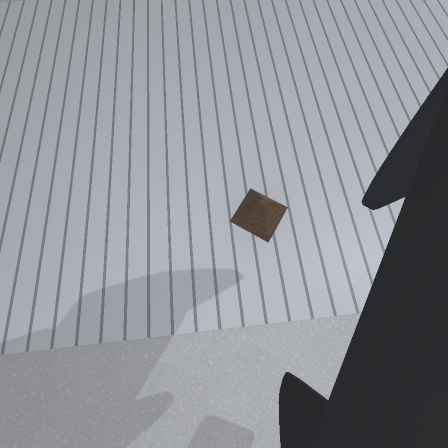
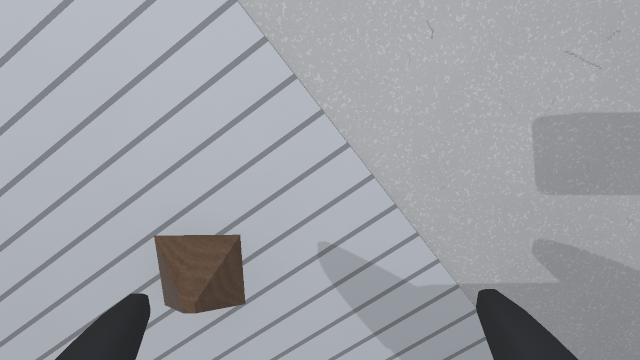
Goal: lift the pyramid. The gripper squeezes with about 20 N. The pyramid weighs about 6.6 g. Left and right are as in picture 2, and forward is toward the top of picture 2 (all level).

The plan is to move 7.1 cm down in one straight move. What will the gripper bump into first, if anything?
Nothing

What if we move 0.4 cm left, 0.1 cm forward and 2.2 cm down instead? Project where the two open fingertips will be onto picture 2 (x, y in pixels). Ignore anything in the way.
(158, 249) and (440, 246)

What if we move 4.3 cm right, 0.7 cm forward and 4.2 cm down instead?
(328, 194) and (580, 191)
